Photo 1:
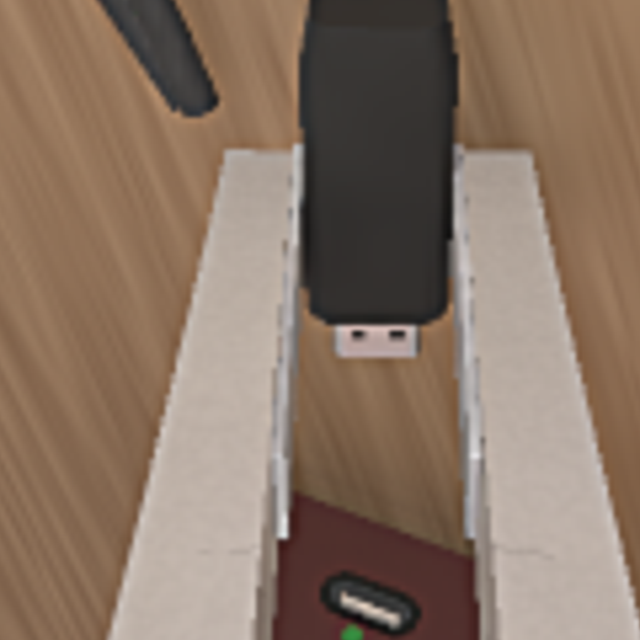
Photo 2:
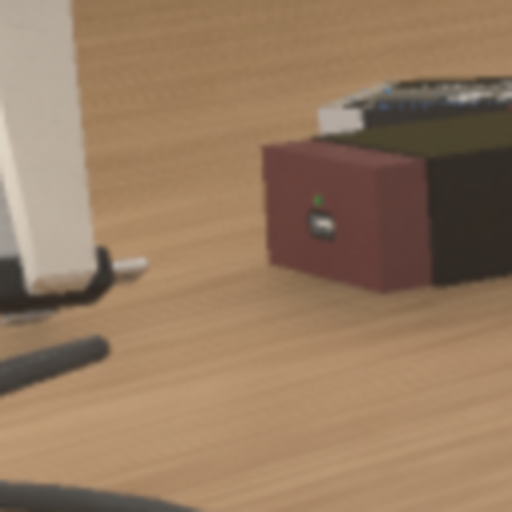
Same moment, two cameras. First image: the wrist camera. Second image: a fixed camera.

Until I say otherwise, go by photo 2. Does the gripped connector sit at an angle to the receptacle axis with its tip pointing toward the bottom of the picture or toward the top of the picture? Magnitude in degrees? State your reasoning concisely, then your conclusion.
Tip at [140, 270]
20 mm back along its center line: [26, 283]
If it were straight, that would be at [27, 287]
The difference has a component of 3.8 px toward the top of the picture
At about 6.05 px/mm, that's 3.8 / 6.05 = 0.6 mm
Its tail end leans asin(0.6 / 20) = 2° that way, so its tip points toward the bottom of the picture
Answer: 2 degrees down
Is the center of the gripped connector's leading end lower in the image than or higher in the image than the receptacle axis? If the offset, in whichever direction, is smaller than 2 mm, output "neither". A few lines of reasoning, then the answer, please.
Tip at [140, 270], receptacle at [321, 224]
Gap along the axis ≈ 34.0 mm
Pushed straight in, it lands at [322, 242]
Its miss has a component of 17.9 px toward the bottom of the picture
Scale that way ≈ 5.71 px/mm
Offset = 17.9 / 5.71 = 3.1 mm
Answer: lower
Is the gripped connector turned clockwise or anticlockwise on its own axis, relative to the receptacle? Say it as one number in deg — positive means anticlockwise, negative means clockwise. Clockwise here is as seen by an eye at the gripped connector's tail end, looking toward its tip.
24
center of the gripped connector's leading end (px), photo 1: [377, 349]
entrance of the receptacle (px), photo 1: [369, 603]
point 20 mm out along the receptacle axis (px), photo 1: [367, 474]
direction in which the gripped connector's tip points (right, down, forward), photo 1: [0.00, 0.84, 0.54]
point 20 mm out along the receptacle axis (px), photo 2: [215, 240]
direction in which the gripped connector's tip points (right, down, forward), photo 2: [0.83, -0.04, 0.55]
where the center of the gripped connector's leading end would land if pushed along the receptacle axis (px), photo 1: [380, 579]
